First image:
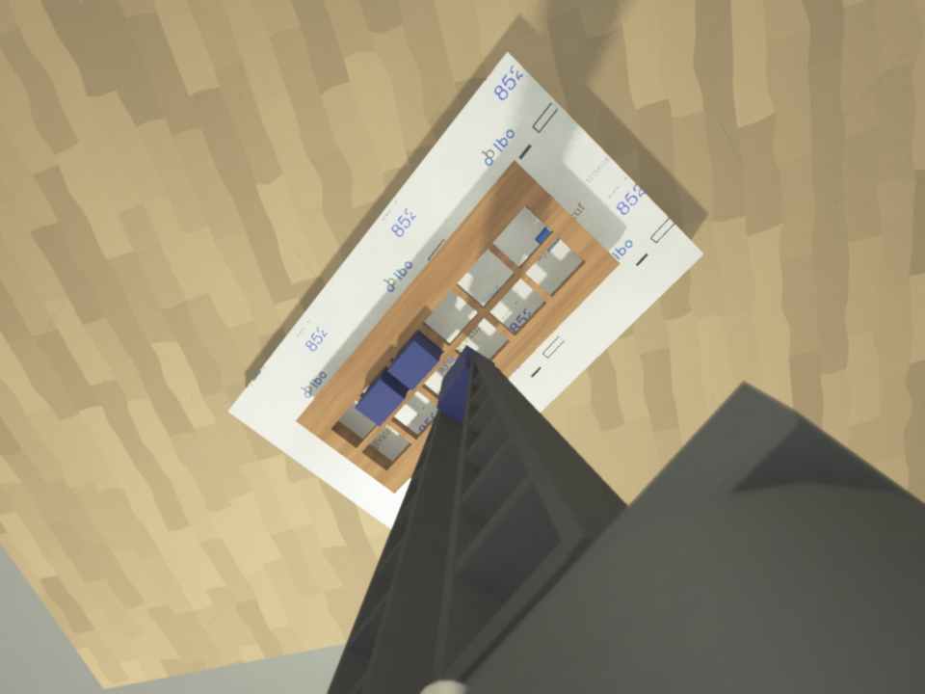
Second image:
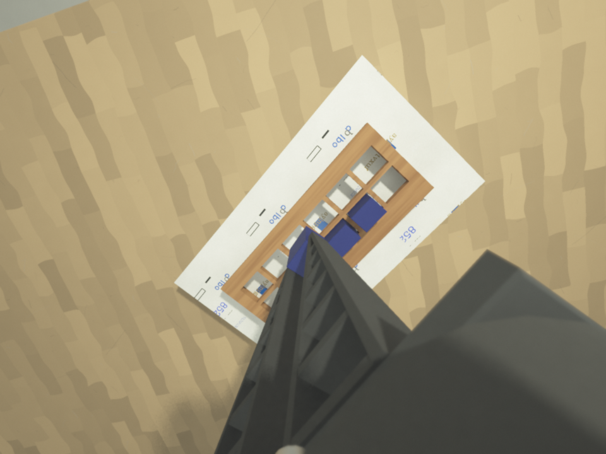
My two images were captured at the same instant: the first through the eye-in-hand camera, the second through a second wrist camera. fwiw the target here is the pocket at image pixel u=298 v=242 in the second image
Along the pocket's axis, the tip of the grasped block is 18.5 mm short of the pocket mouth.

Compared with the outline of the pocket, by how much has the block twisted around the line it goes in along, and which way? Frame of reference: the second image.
Anticlockwise, 7°.

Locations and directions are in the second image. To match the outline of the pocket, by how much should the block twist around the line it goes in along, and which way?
Clockwise, 7°.

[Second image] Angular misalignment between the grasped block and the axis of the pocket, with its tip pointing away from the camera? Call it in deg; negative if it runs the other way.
-1

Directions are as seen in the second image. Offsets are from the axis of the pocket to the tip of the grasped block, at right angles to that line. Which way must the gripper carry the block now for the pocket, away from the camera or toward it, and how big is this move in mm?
Away from the camera, 5.8 mm.

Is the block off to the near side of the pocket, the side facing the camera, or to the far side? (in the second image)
near
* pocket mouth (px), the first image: [482, 346]
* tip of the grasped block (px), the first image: [468, 371]
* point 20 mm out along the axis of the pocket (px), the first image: [483, 360]
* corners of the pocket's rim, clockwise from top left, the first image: [484, 318], [510, 341], [480, 372], [454, 350]
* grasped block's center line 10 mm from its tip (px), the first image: [467, 379]
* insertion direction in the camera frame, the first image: [0.03, -0.29, 0.96]
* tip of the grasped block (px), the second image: [307, 243]
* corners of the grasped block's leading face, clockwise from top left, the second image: [306, 225], [324, 237], [308, 260], [289, 248]
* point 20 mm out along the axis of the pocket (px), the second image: [297, 251]
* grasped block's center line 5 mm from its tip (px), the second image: [307, 245]
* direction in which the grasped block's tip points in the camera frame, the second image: [0.02, -0.27, 0.96]
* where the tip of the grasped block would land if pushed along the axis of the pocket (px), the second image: [307, 234]
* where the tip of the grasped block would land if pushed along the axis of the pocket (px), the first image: [468, 357]

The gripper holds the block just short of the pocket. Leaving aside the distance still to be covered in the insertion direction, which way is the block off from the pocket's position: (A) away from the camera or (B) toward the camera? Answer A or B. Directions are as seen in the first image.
A

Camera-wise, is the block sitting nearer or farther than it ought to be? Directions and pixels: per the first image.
farther
